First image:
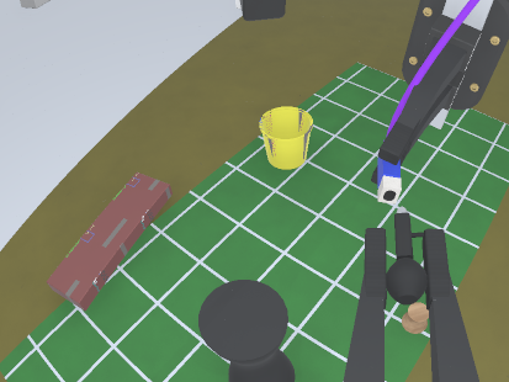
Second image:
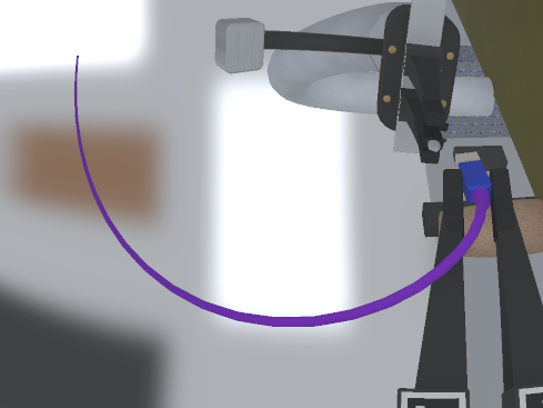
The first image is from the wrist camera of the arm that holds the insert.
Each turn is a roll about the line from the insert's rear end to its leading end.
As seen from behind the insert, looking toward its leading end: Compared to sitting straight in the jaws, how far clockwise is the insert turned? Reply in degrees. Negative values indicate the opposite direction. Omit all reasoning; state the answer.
-9
